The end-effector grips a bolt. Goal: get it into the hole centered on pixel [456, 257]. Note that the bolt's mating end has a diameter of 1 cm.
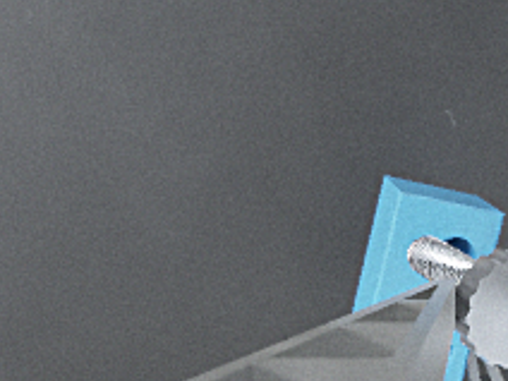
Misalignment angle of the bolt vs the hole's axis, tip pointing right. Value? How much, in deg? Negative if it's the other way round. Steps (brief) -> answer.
Tip at (424, 254)
30 mm back along its center line: (481, 289)
If it were straight, that would be at (447, 284)
The difference has a component of 35.2 px right
At about 4.56 px/mm, that's 35.2 / 4.56 = 7.7 mm
Its back end leans asin(7.7 / 30) = 15° that way, so its tip points left
Final answer: -15

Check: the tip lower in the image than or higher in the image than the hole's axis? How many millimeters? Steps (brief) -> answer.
Tip at (424, 254), hole at (456, 257)
Gap along the axis ≈ 11.7 mm
Pushed straight in, it lands at (417, 244)
Its miss has a component of 15.0 px up in the image
Scale that way ≈ 3.71 px/mm
Offset = 15.0 / 3.71 = 4.0 mm
Final answer: Higher, 4.0 mm

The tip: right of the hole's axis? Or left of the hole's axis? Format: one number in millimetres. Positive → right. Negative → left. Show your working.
Tip at (424, 254), hole at (456, 257)
Gap along the axis ≈ 11.7 mm
Pushed straight in, it lands at (417, 244)
Its miss has a component of 39.3 px left
Scale that way ≈ 3.76 px/mm
Offset = 39.3 / 3.76 = 10.5 mm
Final answer: -10.5

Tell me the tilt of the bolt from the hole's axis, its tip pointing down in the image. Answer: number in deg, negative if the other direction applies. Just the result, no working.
-4

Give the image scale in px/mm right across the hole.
3.7

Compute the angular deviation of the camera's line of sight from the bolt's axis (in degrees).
29°
